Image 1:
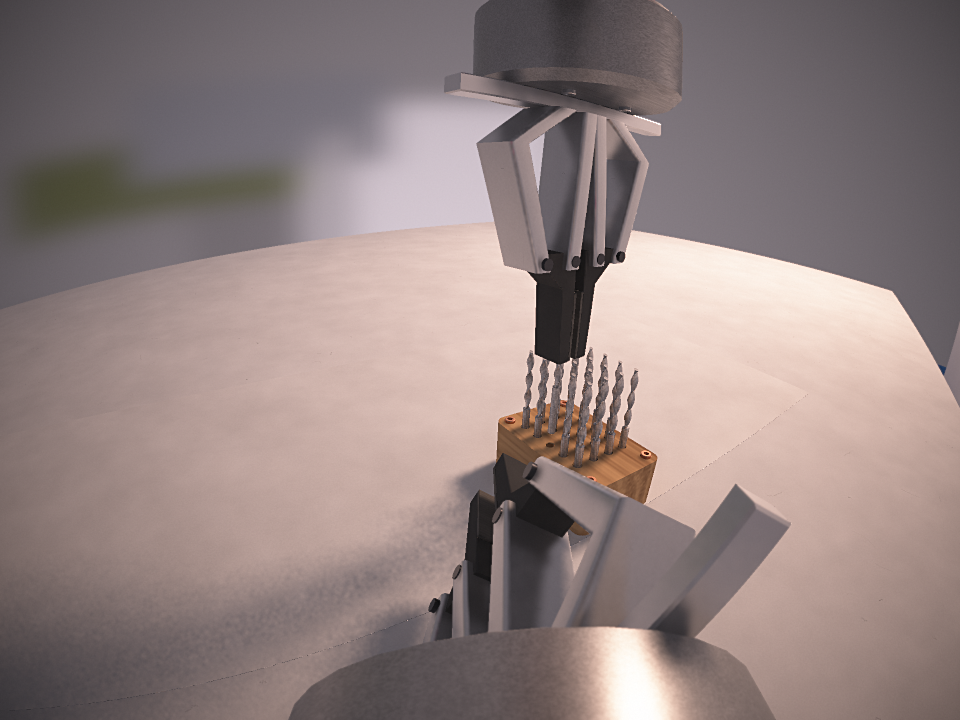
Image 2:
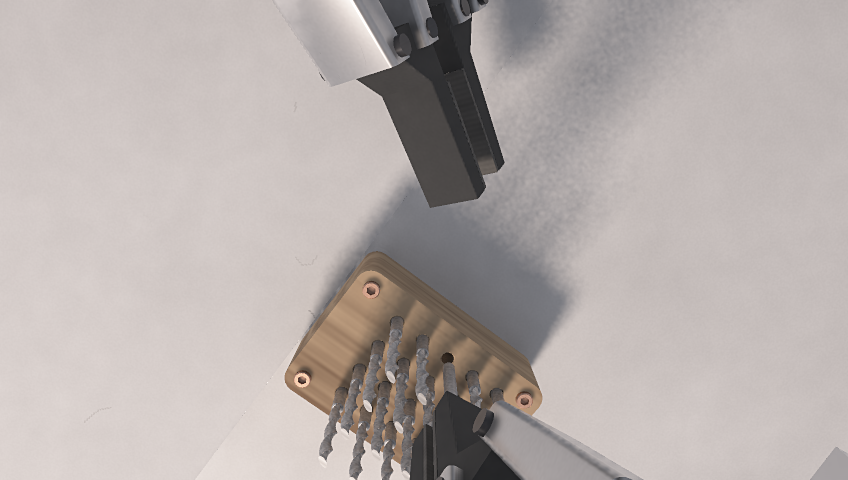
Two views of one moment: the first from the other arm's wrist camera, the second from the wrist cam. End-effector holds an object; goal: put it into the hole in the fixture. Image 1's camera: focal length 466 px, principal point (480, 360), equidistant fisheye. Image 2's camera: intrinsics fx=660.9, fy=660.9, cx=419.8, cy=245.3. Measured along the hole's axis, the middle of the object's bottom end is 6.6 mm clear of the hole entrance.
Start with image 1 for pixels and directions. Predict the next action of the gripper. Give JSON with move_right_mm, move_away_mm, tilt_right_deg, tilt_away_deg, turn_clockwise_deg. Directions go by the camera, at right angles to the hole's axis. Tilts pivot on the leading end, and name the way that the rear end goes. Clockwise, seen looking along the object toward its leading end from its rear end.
{"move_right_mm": 0.0, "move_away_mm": 0.0, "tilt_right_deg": 0, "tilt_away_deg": 0, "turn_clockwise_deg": 0}
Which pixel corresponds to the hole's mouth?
(549, 444)
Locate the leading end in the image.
(551, 432)
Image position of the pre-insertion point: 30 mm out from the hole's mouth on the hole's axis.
(556, 386)
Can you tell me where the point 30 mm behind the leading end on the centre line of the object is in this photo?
(558, 372)
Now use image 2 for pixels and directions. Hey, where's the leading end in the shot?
(448, 367)
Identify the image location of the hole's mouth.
(447, 358)
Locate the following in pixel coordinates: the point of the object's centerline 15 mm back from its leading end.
(450, 389)
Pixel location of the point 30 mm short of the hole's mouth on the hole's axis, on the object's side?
(451, 403)
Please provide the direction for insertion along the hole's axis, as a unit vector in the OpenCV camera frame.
[0.00, -0.22, 0.98]
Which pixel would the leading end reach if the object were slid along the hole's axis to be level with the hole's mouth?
(447, 359)
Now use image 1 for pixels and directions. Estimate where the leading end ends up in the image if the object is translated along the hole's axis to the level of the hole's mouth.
(549, 444)
